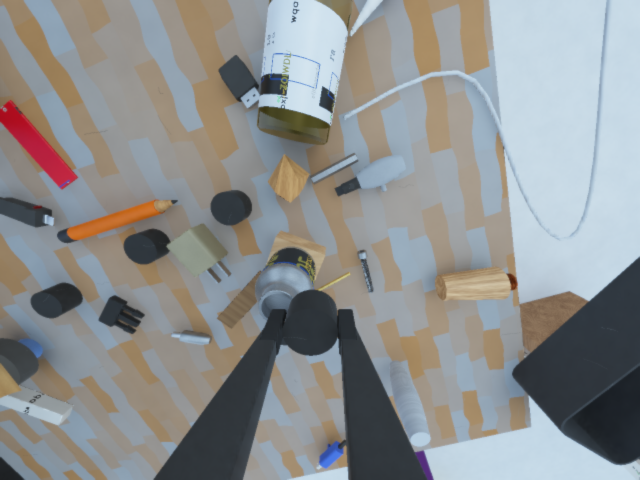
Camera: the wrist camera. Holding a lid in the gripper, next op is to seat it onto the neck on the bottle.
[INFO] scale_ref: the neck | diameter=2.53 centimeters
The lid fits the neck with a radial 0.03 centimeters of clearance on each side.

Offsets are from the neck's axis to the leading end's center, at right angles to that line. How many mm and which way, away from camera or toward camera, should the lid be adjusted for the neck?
9.9 mm away from the camera.

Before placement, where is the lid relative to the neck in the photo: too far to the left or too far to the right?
It's too far to the right.

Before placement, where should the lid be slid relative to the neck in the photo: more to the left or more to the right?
It should be slid more to the left.

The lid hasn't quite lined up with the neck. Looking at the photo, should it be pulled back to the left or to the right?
It should be pulled back to the left.
